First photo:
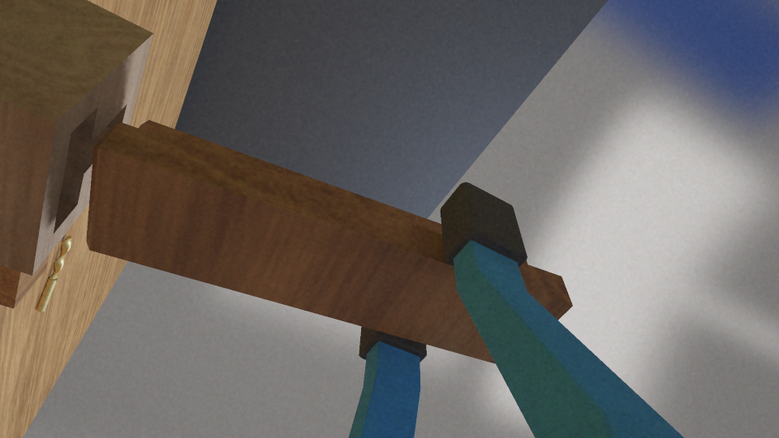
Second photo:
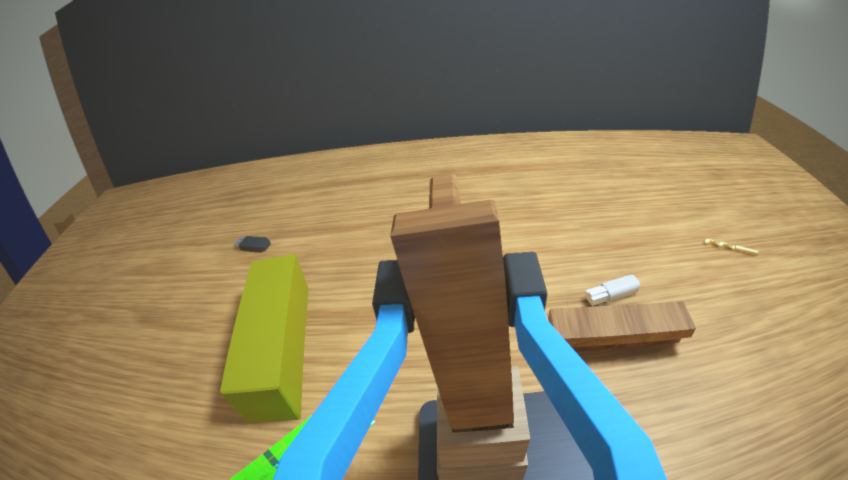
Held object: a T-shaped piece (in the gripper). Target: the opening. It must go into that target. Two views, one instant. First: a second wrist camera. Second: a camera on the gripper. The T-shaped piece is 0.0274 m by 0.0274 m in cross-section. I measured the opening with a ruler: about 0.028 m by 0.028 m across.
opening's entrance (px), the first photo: (95, 149)
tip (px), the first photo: (116, 163)
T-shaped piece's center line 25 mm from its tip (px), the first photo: (231, 200)
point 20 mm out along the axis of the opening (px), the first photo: (187, 187)
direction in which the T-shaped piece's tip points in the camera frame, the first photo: [-0.91, -0.32, -0.26]
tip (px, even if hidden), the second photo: (481, 401)
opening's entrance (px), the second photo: (480, 404)
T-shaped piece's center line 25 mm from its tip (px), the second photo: (475, 371)
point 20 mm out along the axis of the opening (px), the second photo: (481, 381)
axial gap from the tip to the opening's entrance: 5 mm
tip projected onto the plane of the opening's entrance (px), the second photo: (481, 407)
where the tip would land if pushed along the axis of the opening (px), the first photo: (92, 153)

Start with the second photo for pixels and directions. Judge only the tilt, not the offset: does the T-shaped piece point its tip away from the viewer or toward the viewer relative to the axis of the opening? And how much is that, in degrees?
0°

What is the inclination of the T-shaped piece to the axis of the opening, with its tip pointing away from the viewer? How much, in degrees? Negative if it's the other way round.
0

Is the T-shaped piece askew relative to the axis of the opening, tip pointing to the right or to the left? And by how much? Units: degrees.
6° right

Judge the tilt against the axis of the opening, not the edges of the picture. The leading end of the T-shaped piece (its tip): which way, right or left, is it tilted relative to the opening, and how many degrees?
Right, 6°

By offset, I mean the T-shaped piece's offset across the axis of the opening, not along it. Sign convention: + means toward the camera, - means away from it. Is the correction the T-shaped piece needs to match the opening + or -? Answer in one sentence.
The correction is -.

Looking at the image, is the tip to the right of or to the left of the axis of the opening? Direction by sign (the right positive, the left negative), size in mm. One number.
0

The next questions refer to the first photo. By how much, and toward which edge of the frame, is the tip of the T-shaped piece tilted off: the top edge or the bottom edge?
5° toward the bottom edge

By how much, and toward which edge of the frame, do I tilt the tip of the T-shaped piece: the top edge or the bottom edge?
5° toward the top edge
